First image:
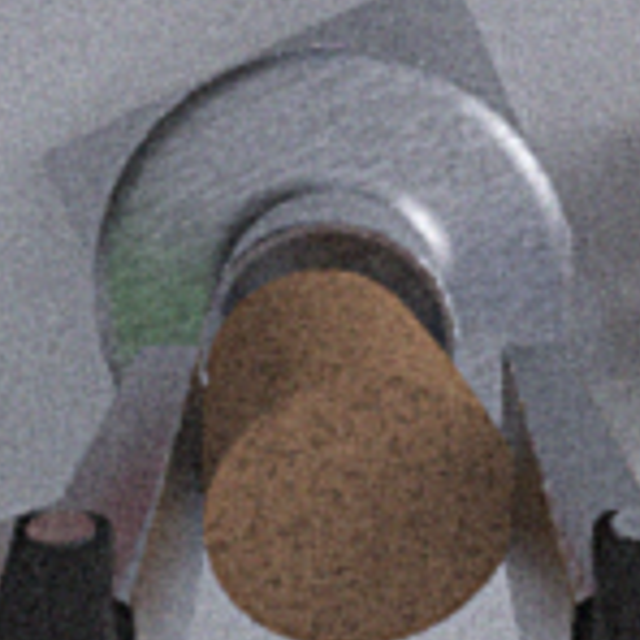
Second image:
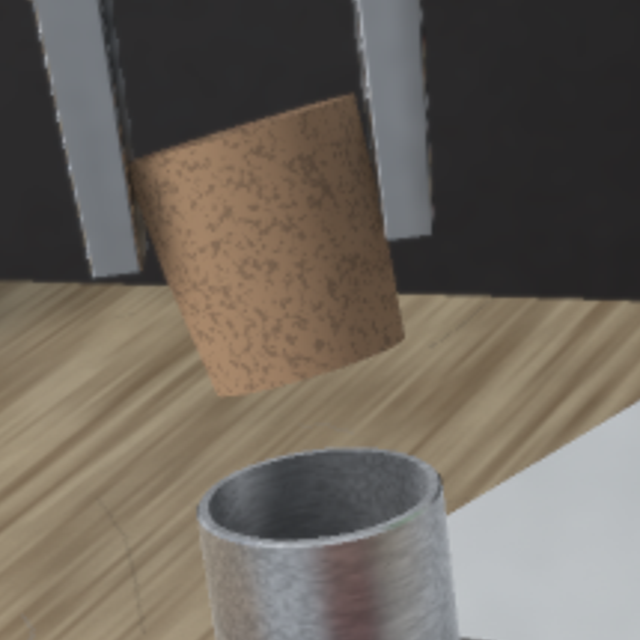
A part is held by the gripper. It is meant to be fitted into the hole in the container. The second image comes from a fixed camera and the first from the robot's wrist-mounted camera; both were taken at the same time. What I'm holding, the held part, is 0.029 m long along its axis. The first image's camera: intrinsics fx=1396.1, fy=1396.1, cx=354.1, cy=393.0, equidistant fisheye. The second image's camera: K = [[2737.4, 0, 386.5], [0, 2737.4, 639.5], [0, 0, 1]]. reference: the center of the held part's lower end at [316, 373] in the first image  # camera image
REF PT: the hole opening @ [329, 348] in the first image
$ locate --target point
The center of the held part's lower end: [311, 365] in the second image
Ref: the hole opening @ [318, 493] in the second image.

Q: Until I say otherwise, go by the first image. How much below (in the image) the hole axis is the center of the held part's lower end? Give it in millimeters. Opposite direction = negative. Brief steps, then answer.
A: Leading end at [316, 373], hole at [329, 348]
Gap along the axis ≈ 17.1 mm
Pushed straight in, it lands at [320, 339]
Its miss has a component of 8.7 px toward the top of the picture
Scale that way ≈ 8.23 px/mm
Offset = 8.7 / 8.23 = 1.1 mm
=> -1.1
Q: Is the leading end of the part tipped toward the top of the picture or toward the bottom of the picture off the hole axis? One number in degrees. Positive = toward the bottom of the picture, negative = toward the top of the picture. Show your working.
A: Leading end at [316, 373]
20 mm back along its center line: [347, 467]
If it were straight, that would be at [311, 424]
The difference has a component of 45.5 px toward the bottom of the picture
At about 10.25 px/mm, that's 45.5 / 10.25 = 4.4 mm
Its tail end leans asin(4.4 / 20) = 13° that way, so its leading end points toward the top of the picture
=> -13
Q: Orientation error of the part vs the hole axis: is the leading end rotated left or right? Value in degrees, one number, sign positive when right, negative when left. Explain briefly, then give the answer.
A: Leading end at [316, 373]
20 mm back along its center line: [347, 467]
If it were straight, that would be at [311, 424]
The difference has a component of 35.6 px right
At about 10.7 px/mm, that's 35.6 / 10.7 = 3.3 mm
Its tail end leans asin(3.3 / 20) = 9° that way, so its leading end points left
=> -9
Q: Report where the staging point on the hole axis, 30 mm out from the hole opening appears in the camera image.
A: [325, 414]
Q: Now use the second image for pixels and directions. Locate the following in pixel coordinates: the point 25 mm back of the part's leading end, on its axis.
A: [249, 165]
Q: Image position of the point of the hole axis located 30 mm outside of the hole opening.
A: [288, 262]
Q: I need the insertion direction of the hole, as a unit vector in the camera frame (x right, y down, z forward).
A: [0.11, 0.90, 0.43]
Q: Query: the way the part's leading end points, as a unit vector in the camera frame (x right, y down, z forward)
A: [0.29, 0.93, 0.21]
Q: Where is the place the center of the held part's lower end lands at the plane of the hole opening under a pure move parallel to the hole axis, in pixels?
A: [328, 495]
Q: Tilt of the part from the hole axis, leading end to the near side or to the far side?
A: near side
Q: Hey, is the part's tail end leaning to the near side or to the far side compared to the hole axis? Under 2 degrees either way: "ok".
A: far side
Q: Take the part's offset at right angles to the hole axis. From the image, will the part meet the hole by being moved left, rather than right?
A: Yes
